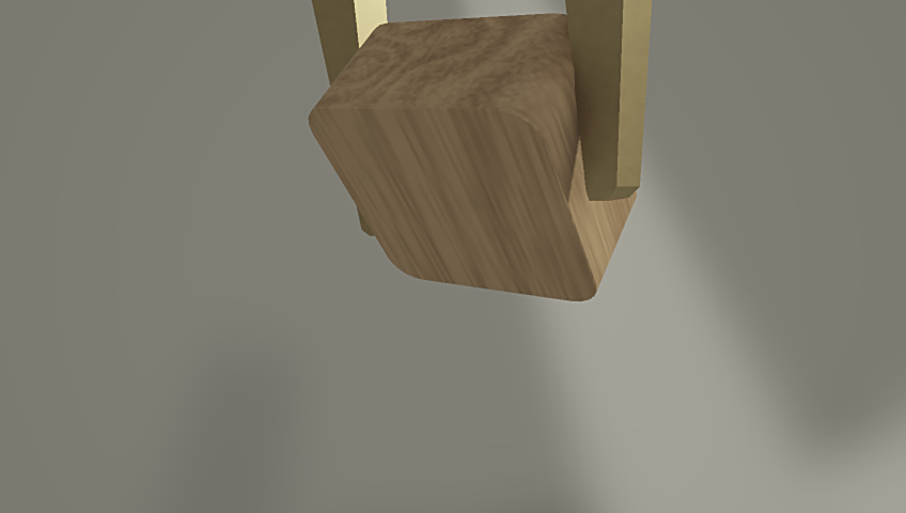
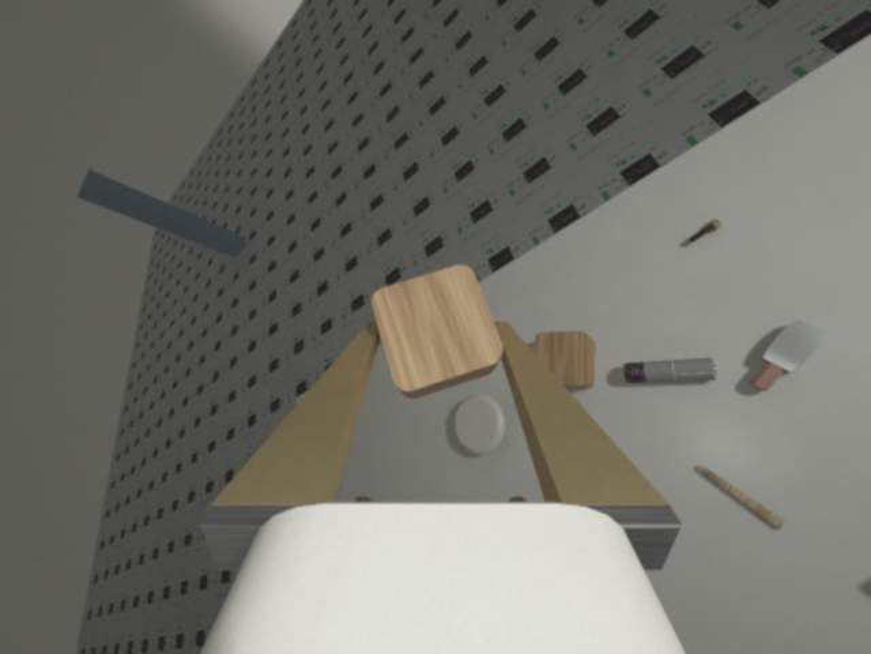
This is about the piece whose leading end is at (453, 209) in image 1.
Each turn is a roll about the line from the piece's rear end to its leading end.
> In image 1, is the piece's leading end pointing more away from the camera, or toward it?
Toward
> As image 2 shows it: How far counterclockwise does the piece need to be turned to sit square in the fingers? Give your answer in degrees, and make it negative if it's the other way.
-18
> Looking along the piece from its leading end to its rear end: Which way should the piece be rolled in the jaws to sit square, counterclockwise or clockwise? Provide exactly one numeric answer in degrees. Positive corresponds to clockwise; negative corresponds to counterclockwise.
-18
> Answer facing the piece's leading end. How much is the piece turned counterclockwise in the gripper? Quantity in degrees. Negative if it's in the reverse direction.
-18
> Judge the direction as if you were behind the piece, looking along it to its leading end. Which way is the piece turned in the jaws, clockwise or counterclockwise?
Counterclockwise
